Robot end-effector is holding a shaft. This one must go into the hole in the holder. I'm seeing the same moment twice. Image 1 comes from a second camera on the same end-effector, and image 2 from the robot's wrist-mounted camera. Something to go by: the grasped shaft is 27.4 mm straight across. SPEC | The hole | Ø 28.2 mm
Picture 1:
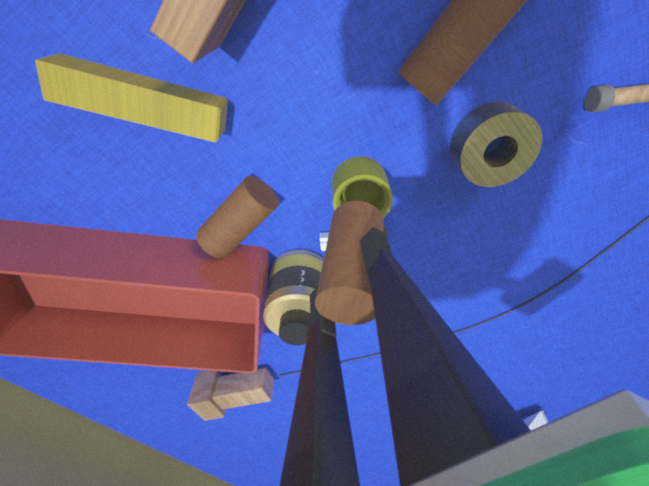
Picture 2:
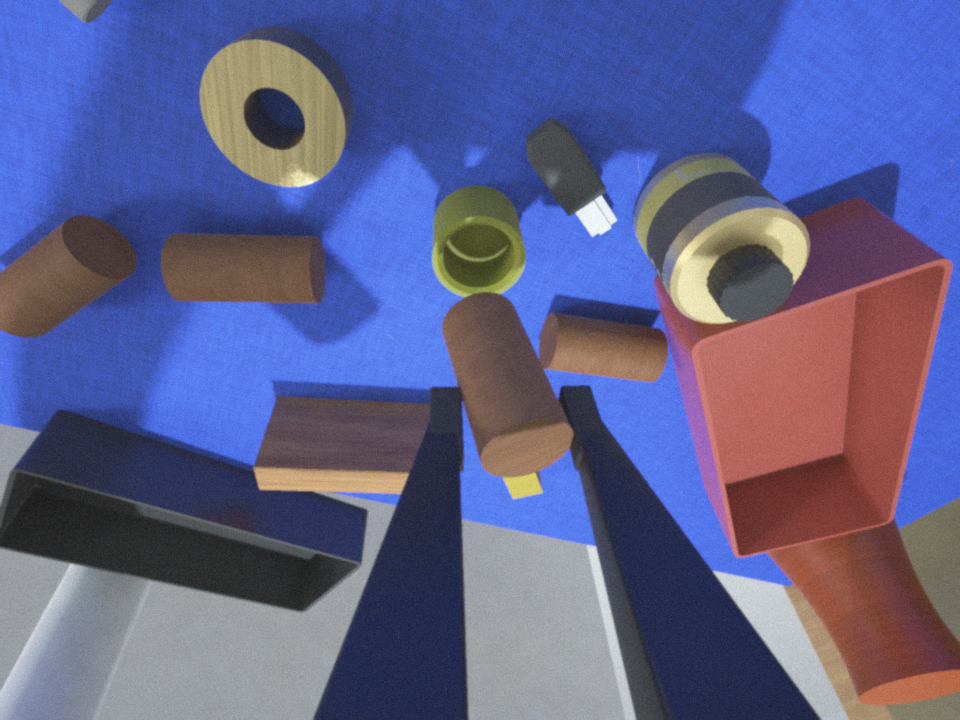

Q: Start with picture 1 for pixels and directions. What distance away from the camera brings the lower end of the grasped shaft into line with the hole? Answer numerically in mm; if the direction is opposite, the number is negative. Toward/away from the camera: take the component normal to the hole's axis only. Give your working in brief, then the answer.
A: Picture 1: leading end at x=357, y=221, hole at x=362, y=202
Picture 2: leading end at x=479, y=323, hole at x=479, y=260
Let g be the gap along the axis, d the offset away from picture 1's camera, and s the offset to the right in picture 1
s ≈ -4.8 mm
In picture 1 it looks 9.4 mm out along the axis: 0.52 g + 0.86 d + 0.02 s = 9.4
In picture 2 it looks 21.8 mm out along the axis: 0.52 g - 0.53 d - 0.67 s = 21.8
Solving: g = 29.1 mm, d = -6.5 mm
Answer: +6.5
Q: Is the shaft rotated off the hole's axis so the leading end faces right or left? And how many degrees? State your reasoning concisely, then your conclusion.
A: Leading end at x=357, y=221
50 mm back along its center line: x=348, y=297
If it were straight, that would be at x=367, y=287
The difference has a component of 20.7 px left
At about 2.37 px/mm, that's 20.7 / 2.37 = 8.7 mm
Its back end leans asin(8.7 / 50) = 10° that way, so its leading end points right
Answer: 10° right
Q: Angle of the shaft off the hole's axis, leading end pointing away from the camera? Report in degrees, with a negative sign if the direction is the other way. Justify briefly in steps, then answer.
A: If it were straight, the shaft would be seen about 34° from end-on
It's seen about 41° from end-on
Its back end leans 41 - 34 = 7° farther from the camera, so its leading end points closer to the camera
Answer: -7
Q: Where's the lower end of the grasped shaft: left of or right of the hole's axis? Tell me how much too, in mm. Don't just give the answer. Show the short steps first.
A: Leading end at x=357, y=221, hole at x=362, y=202
Gap along the axis ≈ 29.1 mm
Pushed straight in, it lands at x=353, y=194
Its miss has a component of 8.0 px left
Scale that way ≈ 1.67 px/mm
Offset = 8.0 / 1.67 = 4.8 mm
Answer: 4.8 mm left
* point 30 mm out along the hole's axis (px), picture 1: x=368, y=230
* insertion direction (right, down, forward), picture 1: [-0.01, -0.60, 0.80]
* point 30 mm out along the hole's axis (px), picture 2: x=483, y=306
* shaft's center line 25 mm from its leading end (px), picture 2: x=498, y=373
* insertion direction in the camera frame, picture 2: [-0.05, -0.67, 0.74]
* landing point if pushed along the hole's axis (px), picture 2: x=475, y=277
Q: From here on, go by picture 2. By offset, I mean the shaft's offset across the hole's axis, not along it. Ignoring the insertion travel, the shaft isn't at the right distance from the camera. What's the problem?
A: It's too far from the camera.
